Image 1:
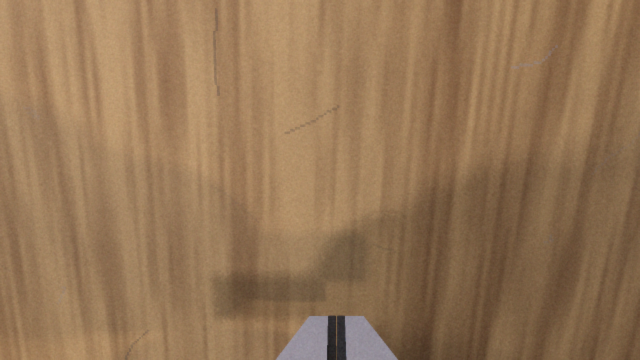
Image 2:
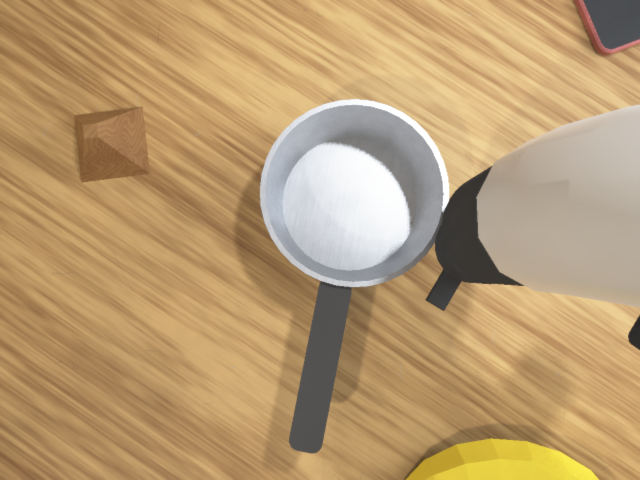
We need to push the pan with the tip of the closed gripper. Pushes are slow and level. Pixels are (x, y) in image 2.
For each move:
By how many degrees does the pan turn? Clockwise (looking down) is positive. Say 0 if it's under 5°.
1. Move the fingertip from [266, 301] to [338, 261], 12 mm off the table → -19
